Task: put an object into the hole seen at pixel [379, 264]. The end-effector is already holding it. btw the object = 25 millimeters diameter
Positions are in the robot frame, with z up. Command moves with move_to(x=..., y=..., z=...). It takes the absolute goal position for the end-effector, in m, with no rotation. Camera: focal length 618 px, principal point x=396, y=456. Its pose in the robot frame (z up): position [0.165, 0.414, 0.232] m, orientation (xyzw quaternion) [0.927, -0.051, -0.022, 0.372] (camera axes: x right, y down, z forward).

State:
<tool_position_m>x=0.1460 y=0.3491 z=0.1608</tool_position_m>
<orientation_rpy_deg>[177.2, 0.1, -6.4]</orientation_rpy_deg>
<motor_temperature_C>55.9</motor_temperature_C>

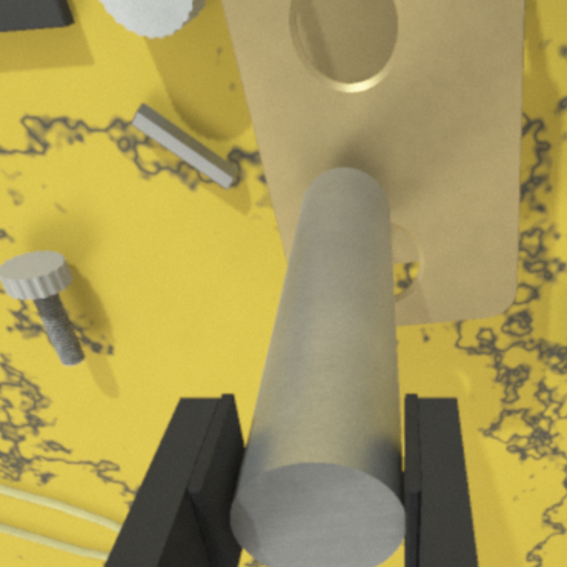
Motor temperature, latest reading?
55.9 C

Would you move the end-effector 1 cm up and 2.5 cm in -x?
move_to(x=0.1210, y=0.3491, z=0.1708)

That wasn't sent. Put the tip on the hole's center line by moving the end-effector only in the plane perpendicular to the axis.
move_to(x=0.1526, y=0.3280, z=0.1608)
